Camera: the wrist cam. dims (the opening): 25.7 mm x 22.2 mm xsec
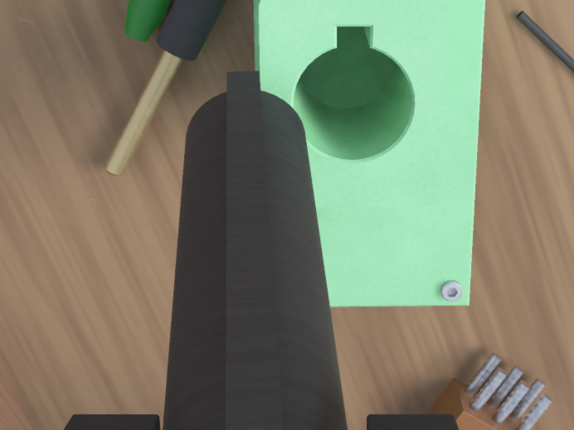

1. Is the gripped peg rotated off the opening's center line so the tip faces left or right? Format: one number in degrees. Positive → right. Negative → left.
-5
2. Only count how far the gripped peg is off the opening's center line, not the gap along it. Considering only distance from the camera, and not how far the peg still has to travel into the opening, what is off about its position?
It is too far from the camera
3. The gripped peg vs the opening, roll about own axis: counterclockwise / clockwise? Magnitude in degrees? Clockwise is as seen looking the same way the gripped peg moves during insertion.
0°
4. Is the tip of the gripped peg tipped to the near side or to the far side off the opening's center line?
near side
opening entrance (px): [352, 104]
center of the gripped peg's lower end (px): [246, 141]
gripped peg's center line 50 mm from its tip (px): [252, 333]
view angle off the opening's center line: 16°
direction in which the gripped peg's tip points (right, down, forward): [-0.11, -0.50, 0.86]
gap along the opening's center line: 4.6 mm
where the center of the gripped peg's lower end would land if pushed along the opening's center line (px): [247, 134]
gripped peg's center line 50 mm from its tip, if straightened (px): [220, 261]
